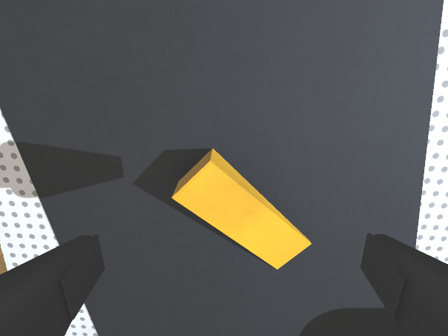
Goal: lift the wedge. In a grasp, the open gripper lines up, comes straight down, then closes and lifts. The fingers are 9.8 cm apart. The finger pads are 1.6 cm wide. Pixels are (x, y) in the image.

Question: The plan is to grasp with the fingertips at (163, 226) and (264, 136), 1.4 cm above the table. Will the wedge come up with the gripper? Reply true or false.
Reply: true
